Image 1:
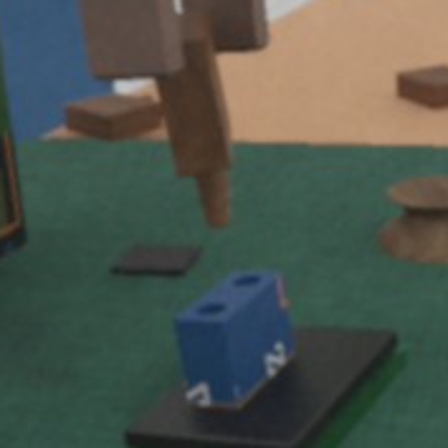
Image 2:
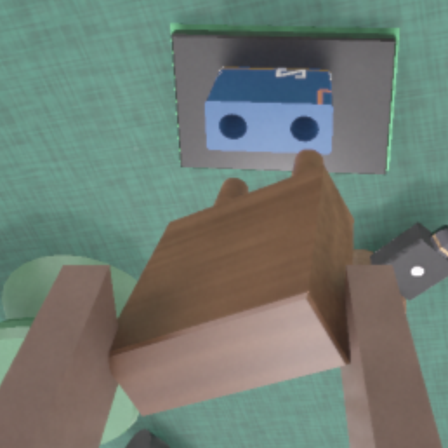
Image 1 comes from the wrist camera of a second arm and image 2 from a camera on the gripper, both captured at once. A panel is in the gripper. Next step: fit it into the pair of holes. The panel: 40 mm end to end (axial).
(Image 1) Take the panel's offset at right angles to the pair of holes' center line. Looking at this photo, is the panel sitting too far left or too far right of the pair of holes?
It's sitting too far right.
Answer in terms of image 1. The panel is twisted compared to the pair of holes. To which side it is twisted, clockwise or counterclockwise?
Counterclockwise
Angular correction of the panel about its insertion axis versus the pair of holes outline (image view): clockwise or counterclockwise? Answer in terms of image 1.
clockwise
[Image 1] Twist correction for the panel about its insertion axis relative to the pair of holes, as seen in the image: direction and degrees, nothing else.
clockwise 28°
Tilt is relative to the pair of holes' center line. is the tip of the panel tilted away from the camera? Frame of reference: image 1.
yes
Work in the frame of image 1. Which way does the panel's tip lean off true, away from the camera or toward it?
Away
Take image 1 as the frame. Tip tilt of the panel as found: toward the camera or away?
As found, the tip is tilted 4° away from the camera.
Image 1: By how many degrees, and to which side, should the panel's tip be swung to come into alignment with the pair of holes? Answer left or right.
3 degrees, left
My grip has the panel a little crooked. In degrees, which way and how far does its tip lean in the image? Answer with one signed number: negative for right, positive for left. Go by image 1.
-3°
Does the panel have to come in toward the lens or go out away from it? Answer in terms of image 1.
in
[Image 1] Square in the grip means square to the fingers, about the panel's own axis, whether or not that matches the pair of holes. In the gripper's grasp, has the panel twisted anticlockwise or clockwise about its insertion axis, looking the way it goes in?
Anticlockwise
